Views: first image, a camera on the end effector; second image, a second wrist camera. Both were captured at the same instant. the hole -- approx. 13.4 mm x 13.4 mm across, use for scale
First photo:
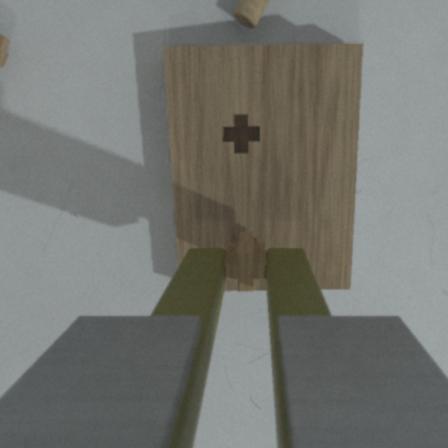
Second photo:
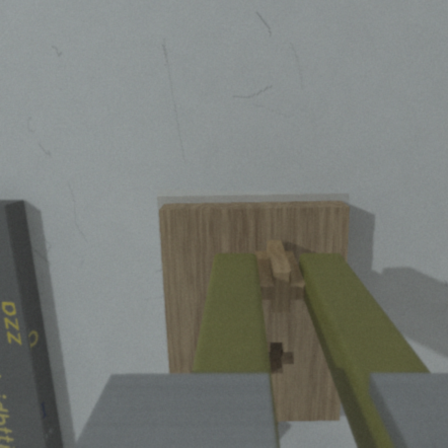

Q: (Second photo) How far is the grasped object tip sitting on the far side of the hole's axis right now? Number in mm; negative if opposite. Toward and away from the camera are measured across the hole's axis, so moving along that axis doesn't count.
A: -41
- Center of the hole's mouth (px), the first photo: (240, 134)
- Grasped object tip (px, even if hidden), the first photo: (247, 248)
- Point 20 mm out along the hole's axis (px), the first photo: (238, 134)
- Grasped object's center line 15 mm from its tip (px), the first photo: (246, 259)
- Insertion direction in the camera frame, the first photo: [0.00, -0.29, 0.96]
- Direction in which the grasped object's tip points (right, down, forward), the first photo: [0.00, -0.29, 0.96]
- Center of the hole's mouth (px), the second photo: (276, 358)
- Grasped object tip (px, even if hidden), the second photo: (273, 257)
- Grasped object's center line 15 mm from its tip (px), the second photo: (277, 273)
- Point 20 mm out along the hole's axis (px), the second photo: (282, 393)
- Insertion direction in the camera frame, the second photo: [0.00, -0.22, 0.97]
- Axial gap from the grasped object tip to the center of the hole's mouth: 2 mm
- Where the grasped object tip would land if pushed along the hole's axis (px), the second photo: (273, 255)
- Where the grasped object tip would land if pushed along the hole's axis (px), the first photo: (247, 247)
